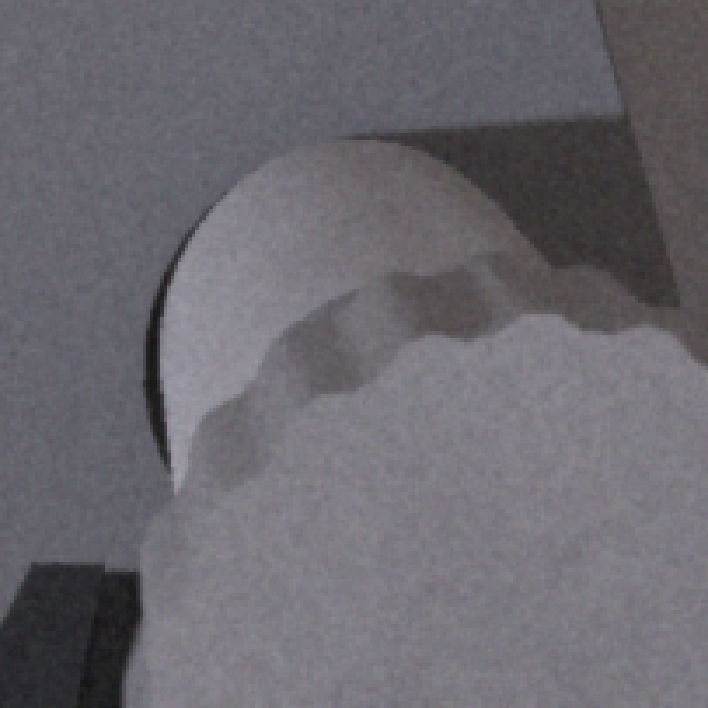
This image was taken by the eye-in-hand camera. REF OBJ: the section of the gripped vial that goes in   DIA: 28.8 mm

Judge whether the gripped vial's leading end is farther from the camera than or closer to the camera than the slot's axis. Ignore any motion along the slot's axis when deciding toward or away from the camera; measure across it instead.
closer

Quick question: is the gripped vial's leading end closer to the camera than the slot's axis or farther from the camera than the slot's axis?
closer

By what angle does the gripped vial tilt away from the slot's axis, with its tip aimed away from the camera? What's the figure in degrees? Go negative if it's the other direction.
1.7

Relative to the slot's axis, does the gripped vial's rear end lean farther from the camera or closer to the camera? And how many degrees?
1.7° closer

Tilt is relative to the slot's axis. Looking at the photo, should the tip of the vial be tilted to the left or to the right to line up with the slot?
To the right.

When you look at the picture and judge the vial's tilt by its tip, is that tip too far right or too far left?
The tip is too far left.

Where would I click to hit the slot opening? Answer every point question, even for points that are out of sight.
(351, 359)

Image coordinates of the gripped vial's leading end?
(349, 335)

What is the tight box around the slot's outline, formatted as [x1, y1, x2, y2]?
[145, 145, 555, 581]

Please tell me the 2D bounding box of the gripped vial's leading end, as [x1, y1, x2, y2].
[180, 157, 514, 519]

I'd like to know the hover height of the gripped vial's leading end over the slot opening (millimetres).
1.4

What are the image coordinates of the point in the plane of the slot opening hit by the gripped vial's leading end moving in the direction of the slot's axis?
(348, 329)

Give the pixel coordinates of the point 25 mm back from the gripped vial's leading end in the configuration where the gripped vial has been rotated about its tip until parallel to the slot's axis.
(362, 453)
